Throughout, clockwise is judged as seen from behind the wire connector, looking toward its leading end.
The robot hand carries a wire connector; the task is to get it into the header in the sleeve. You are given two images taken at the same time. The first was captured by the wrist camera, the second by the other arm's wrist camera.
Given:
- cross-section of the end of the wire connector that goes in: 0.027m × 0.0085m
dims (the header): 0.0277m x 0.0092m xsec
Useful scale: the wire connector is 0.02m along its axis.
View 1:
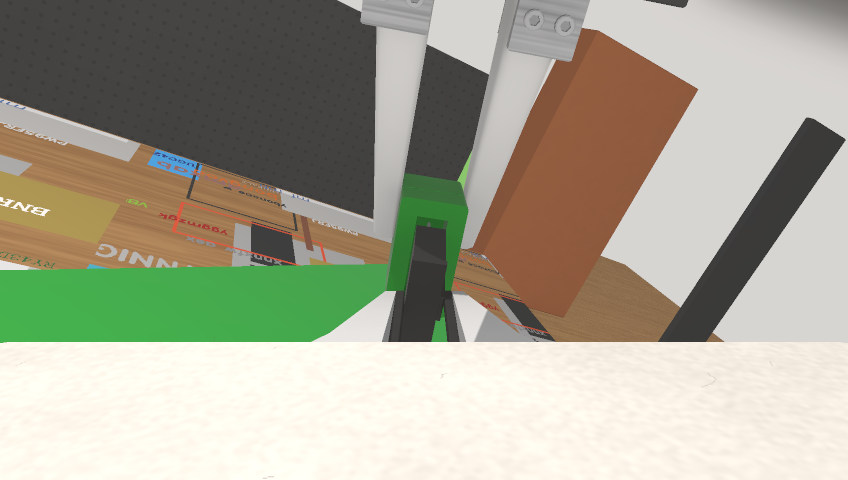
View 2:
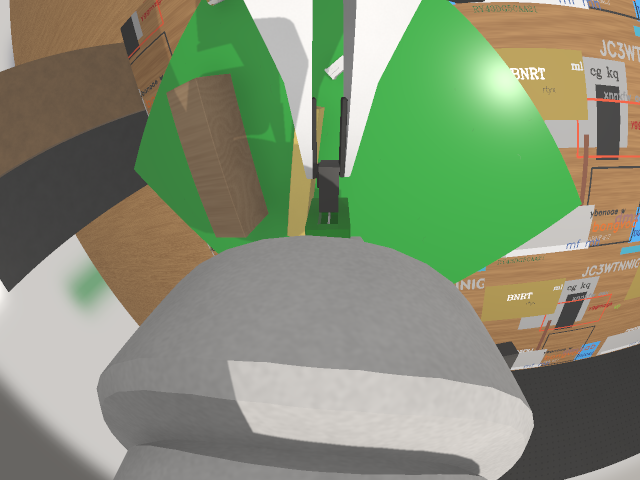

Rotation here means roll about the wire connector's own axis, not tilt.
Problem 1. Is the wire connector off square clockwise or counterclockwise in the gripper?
clockwise
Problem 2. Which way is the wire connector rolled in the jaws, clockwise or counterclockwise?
clockwise
